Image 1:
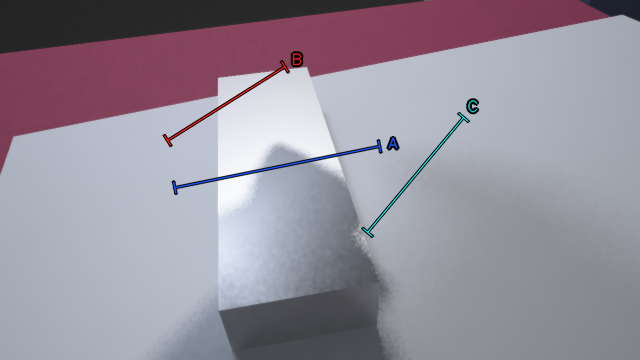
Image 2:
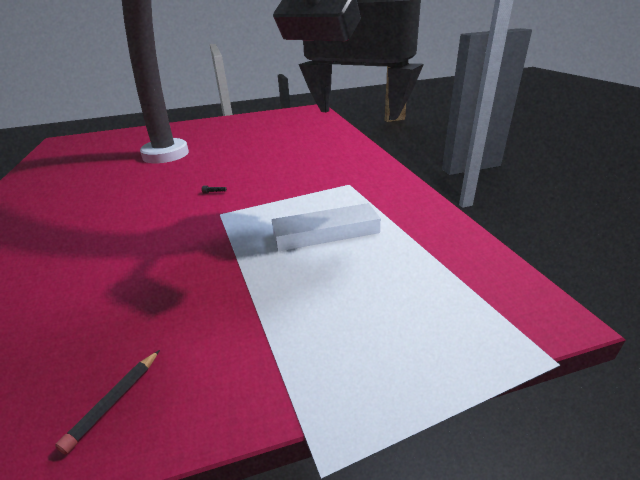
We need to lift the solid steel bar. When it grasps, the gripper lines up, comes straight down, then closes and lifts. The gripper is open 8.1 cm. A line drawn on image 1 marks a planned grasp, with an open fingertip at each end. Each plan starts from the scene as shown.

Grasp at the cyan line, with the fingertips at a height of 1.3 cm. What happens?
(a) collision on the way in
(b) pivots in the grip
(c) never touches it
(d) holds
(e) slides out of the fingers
a

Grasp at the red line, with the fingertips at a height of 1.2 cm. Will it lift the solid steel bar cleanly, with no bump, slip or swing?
No.
